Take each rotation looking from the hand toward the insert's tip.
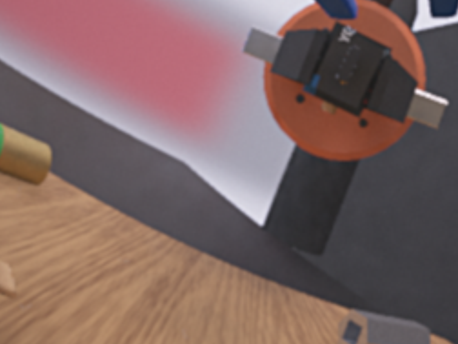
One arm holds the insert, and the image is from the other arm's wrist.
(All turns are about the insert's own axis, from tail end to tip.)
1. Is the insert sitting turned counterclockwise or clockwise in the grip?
counterclockwise
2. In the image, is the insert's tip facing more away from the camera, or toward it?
toward
